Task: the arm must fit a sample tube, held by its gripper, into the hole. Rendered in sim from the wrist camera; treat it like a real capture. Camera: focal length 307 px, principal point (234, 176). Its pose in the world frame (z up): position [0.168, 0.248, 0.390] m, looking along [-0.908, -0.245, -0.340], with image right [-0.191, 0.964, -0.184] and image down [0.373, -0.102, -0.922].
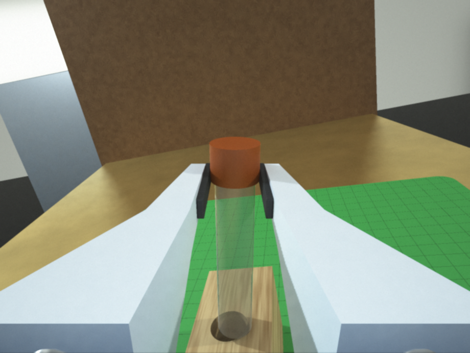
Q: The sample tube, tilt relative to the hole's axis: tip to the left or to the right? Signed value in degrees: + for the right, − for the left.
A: -10
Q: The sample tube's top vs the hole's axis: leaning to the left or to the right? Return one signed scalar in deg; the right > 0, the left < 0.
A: 10
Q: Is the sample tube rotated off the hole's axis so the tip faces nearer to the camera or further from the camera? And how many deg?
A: 3 deg further
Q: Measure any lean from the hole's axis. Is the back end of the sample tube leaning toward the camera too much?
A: Yes
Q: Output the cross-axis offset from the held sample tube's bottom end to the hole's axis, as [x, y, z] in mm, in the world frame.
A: [-1.6, -3.6, 0.0]
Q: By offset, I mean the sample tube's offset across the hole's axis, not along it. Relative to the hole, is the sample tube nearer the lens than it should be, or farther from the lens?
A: Nearer
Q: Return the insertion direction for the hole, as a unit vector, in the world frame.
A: [0.00, 0.00, -1.00]
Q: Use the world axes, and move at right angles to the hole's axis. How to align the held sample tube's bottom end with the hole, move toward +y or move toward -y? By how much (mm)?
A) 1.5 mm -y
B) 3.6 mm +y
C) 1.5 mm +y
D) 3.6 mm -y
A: D
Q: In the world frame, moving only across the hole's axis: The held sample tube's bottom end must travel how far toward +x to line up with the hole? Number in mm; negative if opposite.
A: -1.6
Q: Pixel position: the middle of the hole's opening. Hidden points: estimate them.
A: (228, 325)
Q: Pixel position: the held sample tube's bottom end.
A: (234, 326)
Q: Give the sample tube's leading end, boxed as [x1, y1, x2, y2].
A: [220, 314, 249, 338]
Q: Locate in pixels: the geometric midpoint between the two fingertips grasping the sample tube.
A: (235, 170)
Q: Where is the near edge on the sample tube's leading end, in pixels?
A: (238, 338)
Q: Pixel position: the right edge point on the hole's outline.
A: (246, 320)
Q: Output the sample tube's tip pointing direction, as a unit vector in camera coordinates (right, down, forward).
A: [0.00, 0.93, 0.36]
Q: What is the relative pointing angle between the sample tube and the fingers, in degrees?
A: 90
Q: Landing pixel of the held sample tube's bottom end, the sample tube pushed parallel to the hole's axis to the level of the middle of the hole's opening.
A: (235, 328)
